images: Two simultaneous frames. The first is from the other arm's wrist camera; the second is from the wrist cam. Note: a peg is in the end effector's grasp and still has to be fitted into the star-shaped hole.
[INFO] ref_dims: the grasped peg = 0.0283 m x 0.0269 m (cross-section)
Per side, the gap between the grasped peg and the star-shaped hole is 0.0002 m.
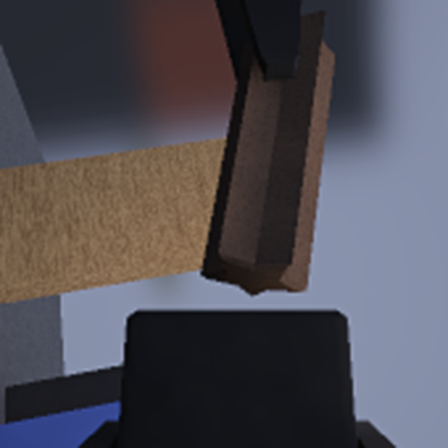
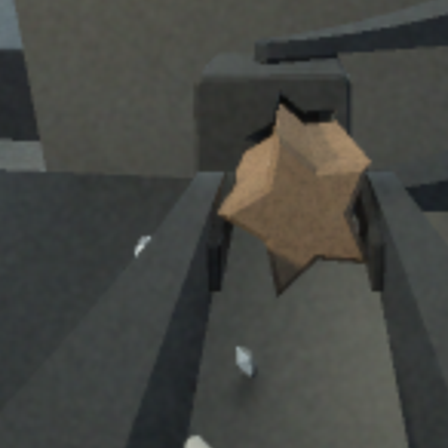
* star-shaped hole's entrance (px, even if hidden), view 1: (254, 330)
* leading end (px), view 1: (253, 280)
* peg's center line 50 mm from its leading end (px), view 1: (278, 117)
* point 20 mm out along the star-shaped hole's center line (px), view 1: (253, 255)
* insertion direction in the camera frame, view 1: [0.00, 0.94, -0.35]
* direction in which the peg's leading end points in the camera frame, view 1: [-0.15, 0.93, -0.34]
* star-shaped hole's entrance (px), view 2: (295, 138)
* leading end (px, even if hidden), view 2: (295, 151)
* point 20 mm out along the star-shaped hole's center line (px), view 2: (295, 157)
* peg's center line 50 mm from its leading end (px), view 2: (299, 183)
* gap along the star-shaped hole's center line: 13.1 mm
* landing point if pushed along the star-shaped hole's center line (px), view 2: (295, 139)
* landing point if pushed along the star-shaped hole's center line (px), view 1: (253, 330)
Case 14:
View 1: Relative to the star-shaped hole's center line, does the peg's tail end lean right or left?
right
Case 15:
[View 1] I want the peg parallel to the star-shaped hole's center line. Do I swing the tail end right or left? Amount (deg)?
left, 9°
